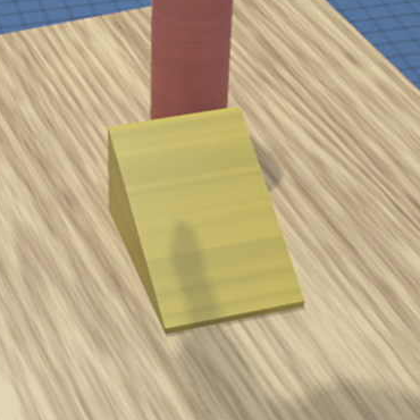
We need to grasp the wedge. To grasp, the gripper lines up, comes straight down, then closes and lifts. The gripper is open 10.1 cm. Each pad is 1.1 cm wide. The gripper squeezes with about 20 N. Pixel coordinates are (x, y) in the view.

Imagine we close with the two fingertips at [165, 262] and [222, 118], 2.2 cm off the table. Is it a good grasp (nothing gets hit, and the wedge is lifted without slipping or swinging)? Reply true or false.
false
